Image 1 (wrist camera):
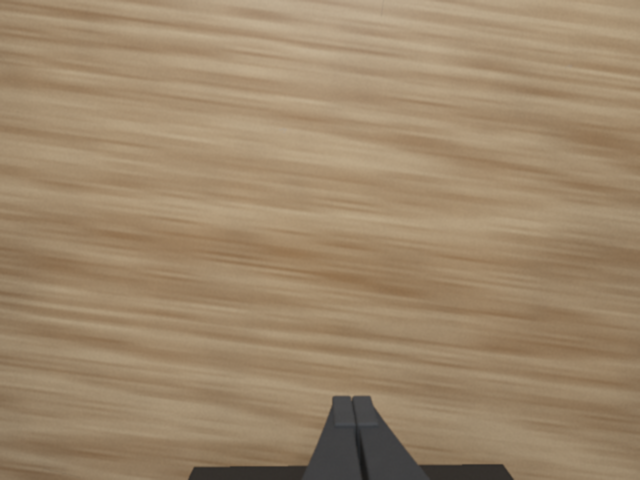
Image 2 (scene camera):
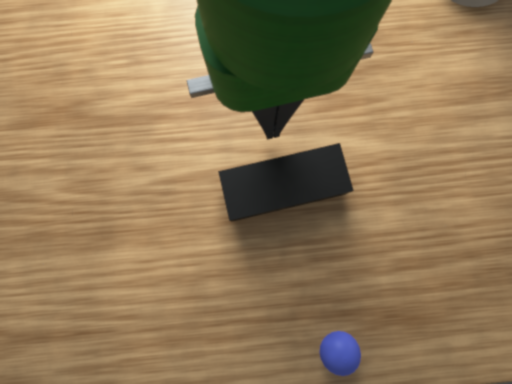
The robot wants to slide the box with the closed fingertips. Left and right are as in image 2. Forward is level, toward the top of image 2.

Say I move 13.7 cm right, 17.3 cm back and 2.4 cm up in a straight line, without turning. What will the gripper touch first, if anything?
The box
